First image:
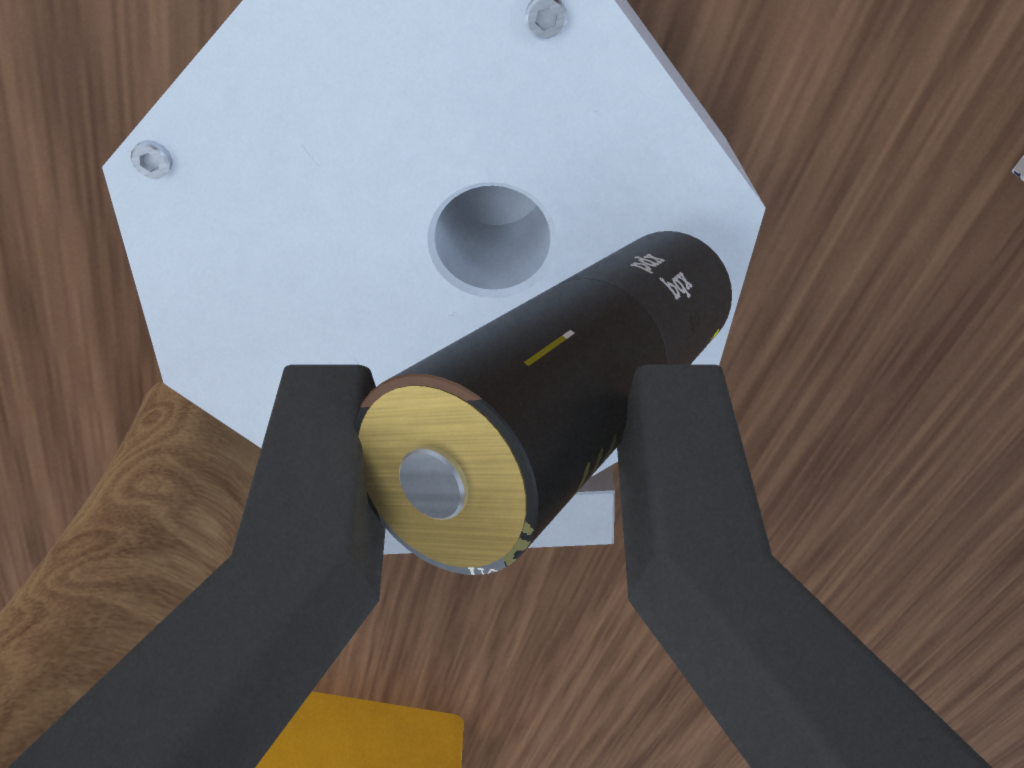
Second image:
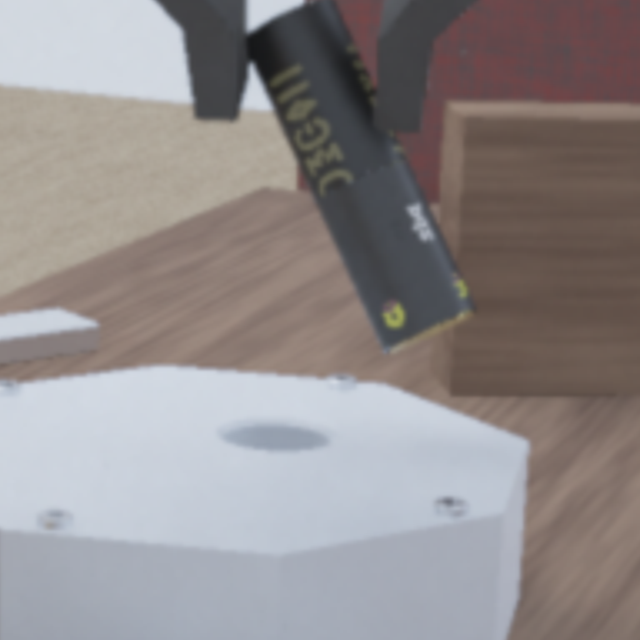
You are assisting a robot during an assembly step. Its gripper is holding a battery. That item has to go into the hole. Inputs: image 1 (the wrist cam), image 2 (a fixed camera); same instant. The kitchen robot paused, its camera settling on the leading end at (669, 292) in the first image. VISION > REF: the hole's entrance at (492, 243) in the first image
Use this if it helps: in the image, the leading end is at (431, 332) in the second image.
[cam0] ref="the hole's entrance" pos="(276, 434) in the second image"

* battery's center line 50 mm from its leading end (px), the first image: (534, 401)
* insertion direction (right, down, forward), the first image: [0.00, -0.62, 0.78]
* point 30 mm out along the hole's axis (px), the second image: (281, 291)
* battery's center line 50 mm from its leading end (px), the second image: (328, 109)
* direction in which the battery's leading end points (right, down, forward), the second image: [0.42, 0.91, 0.00]
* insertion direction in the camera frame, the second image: [-0.05, 0.95, 0.30]
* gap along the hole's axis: 22.7 mm
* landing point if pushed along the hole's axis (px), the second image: (425, 440)
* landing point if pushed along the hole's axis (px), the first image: (650, 229)

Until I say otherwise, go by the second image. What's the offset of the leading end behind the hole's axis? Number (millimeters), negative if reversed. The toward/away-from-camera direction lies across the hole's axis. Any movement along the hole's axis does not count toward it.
0.4

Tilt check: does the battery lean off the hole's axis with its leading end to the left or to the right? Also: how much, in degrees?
right, 27°

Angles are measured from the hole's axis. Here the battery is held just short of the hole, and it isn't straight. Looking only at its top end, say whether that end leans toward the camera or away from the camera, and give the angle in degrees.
Away from the camera, 18°

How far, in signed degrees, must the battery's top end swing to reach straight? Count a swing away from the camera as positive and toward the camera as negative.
-18°

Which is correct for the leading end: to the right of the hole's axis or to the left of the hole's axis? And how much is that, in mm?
right, 30.6 mm

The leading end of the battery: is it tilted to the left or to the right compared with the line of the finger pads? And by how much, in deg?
right, 29°

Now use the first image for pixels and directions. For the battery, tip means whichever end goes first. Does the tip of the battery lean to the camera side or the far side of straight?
It leans to the far side, by 20°.

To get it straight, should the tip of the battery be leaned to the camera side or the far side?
Lean it 20° to the camera side.

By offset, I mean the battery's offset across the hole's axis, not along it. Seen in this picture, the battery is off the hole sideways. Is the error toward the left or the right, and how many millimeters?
Toward the right, 30.5 mm

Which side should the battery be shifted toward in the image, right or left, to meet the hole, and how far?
Left, 30.5 mm
